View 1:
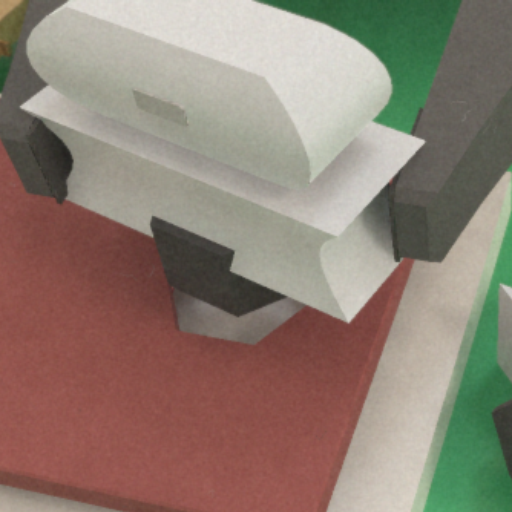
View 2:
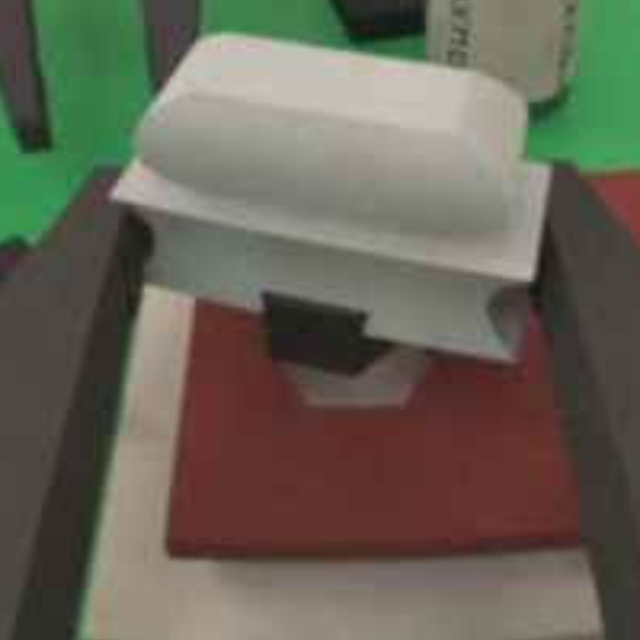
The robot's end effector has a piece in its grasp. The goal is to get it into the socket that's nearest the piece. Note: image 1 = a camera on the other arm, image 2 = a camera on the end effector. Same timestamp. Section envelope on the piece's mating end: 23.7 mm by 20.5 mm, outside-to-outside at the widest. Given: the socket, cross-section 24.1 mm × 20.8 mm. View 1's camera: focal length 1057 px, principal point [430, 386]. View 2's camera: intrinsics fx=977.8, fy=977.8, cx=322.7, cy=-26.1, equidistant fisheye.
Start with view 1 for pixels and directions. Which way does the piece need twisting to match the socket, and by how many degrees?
Counterclockwise, 16°
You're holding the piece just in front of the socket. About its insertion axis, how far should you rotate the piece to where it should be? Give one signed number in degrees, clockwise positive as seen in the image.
-16°
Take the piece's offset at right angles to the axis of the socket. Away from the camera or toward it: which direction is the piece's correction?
Away from the camera.
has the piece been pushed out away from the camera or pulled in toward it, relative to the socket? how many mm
pulled in toward the camera, 1.8 mm
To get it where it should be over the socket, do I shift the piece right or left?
left
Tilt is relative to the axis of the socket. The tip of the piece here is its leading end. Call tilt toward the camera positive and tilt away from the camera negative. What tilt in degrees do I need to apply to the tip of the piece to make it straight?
-3°
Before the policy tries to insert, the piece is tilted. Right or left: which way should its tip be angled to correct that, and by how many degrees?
Right, 2 degrees
